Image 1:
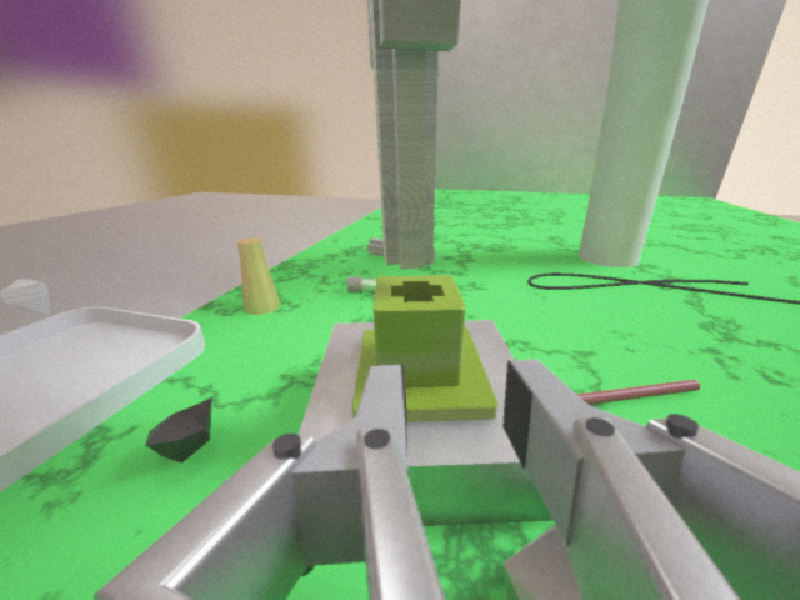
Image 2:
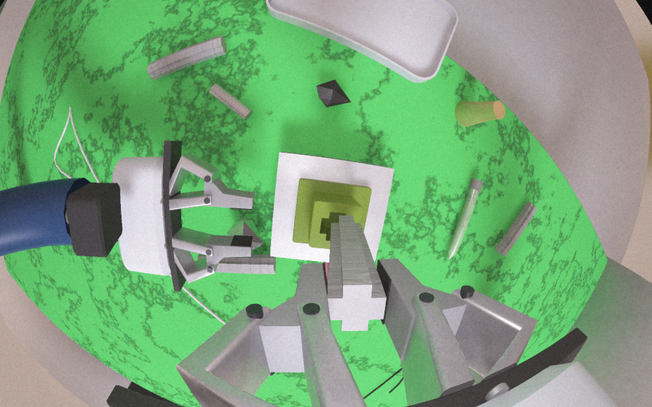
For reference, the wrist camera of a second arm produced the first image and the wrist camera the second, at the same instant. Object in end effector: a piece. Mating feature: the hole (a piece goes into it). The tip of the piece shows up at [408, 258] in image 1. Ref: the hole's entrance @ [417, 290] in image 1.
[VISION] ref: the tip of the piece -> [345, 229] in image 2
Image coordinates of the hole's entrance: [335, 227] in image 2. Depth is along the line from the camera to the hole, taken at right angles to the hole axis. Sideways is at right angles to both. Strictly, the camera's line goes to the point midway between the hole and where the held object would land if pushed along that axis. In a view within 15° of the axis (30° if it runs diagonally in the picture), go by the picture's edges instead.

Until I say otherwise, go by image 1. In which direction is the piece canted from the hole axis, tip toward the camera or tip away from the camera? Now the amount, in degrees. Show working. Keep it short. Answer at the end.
If it were straight, the piece would be seen about 72° from end-on
It's seen about 65° from end-on
Its rear end leans 72 - 65 = 7° toward the camera, so its tip points away from the camera
Answer: 7 degrees away
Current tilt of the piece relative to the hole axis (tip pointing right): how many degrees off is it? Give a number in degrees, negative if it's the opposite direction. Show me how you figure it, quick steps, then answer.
Tip at [408, 258]
50 mm back along its center line: [406, 128]
If it were straight, that would be at [407, 127]
The difference has a component of 1.7 px left
At about 2.8 px/mm, that's 1.7 / 2.8 = 0.6 mm
Its rear end leans asin(0.6 / 50) = 1° that way, so its tip points right
Answer: 1
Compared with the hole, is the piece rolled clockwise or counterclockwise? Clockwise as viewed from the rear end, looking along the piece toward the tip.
counterclockwise
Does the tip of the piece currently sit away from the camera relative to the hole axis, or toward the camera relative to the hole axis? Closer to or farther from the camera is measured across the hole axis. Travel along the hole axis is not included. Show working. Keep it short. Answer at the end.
Image 1: tip at [408, 258], hole at [417, 290]
Image 2: tip at [345, 229], hole at [335, 227]
Let g be the gap along the axis, d the offset away from image 1's camera, and s the offset to the right in image 1
s ≈ -3.9 mm
In image 1 it looks 13.6 mm out along the axis: 0.92 g + 0.4 d + 0.01 s = 13.6
In image 2 it looks 5.9 mm across the axis (right is positive): 0.86 d - 0.51 s = 5.9
Solving: g = 12.8 mm, d = 4.5 mm
Answer: away
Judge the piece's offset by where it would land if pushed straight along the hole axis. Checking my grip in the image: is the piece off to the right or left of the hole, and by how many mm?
Left, 3.9 mm
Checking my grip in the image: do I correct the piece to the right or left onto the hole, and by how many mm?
Right, 3.9 mm
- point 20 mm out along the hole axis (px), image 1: [417, 245]
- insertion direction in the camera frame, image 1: [0.00, 0.91, 0.41]
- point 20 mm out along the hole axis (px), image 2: [339, 237]
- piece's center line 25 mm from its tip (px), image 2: [347, 242]
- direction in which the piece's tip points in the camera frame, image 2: [0.06, -0.25, 0.97]
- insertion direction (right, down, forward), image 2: [-0.06, -0.28, 0.96]
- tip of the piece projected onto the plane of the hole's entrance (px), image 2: [342, 223]
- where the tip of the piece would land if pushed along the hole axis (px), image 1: [408, 286]
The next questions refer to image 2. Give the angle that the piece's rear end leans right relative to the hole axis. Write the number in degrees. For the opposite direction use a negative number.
-5
